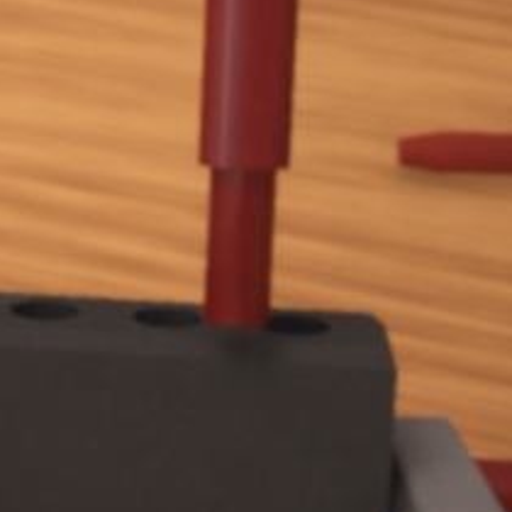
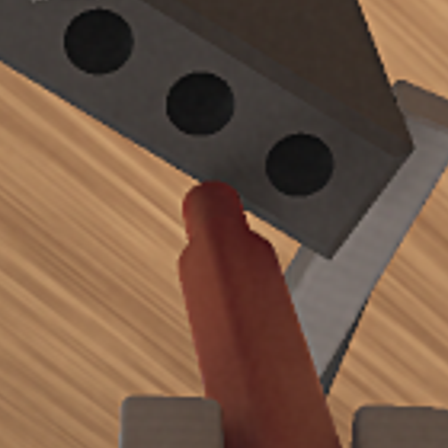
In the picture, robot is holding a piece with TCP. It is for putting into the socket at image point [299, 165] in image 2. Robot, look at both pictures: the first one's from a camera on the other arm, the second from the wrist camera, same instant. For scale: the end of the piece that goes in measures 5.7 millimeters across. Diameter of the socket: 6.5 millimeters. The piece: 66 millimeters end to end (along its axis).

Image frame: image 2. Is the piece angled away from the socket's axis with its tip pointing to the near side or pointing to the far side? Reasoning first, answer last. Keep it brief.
If it were straight, the piece would be seen about 24° from end-on
It's seen about 21° from end-on
Its back end leans 24 - 21 = 3° to the near side, so its tip points to the far side
Answer: far side
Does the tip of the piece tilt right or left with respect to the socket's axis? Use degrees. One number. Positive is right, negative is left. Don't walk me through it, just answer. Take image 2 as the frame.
-3
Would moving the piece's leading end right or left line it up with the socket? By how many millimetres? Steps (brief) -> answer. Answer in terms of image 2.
Tip at (211, 207), socket at (299, 165)
Gap along the axis ≈ 2.3 mm
Pushed straight in, it lands at (210, 198)
Its miss has a component of 94.4 px left
Scale that way ≈ 10.62 px/mm
Offset = 94.4 / 10.62 = 8.9 mm
Answer: 8.9 mm right
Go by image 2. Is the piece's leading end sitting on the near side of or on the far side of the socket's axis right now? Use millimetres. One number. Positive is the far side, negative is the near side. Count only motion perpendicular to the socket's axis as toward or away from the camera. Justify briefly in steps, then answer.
Image 2: tip at (211, 207), socket at (299, 165)
Image 1: tip at (236, 320), socket at (293, 325)
Let g be the gap along the axis, d the offset away from image 2's camera, and s the offset to the right in image 2
s ≈ -8.9 mm
In image 2 it looks 1.9 mm out along the axis: 0.4 g + 0.92 d + 0.05 s = 1.9
In image 1 it looks 0.1 mm out along the axis: 0.96 g - 0.19 d + 0.2 s = 0.1
Solving: g = 2.3 mm, d = 1.6 mm
Answer: 1.6
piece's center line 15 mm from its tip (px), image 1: (244, 147)
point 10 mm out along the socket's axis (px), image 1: (299, 217)
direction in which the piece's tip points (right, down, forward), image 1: [-0.02, 0.99, 0.14]
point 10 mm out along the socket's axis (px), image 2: (310, 208)
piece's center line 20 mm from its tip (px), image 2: (234, 289)
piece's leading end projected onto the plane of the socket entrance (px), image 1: (235, 345)
